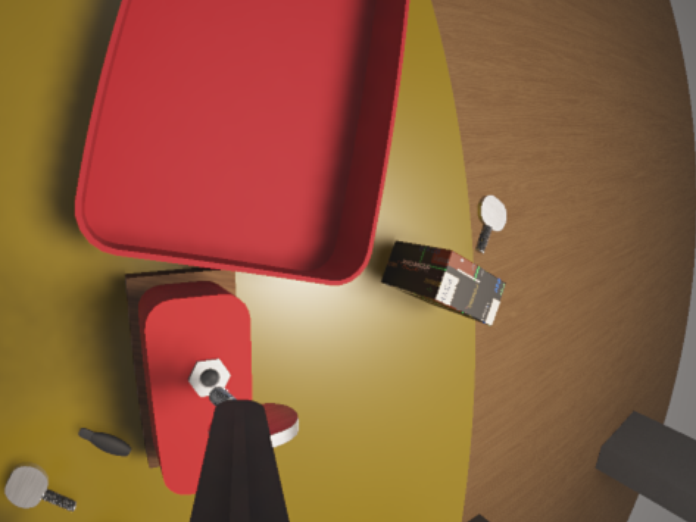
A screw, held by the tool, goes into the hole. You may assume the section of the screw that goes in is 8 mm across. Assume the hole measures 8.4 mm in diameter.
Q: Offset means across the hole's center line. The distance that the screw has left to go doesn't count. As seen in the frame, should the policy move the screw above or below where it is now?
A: Above

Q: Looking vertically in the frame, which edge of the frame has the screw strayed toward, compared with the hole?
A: The bottom edge

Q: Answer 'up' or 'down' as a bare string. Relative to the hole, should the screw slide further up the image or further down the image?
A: up
